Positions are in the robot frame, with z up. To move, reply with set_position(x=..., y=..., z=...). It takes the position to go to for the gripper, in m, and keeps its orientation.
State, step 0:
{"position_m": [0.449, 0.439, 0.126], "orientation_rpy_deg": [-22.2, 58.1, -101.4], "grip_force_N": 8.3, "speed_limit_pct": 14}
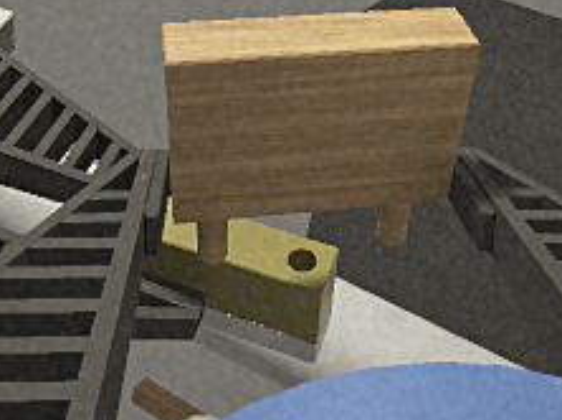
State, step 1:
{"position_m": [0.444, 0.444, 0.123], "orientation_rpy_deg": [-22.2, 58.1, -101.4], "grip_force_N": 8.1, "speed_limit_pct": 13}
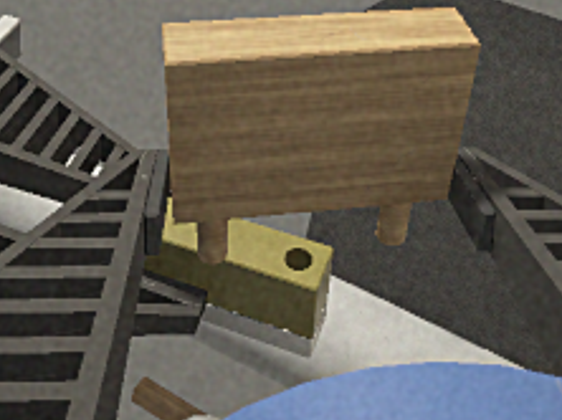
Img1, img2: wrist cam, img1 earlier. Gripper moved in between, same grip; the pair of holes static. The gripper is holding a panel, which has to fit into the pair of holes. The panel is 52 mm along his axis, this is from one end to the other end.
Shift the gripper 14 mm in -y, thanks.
set_position(x=0.444, y=0.430, z=0.123)
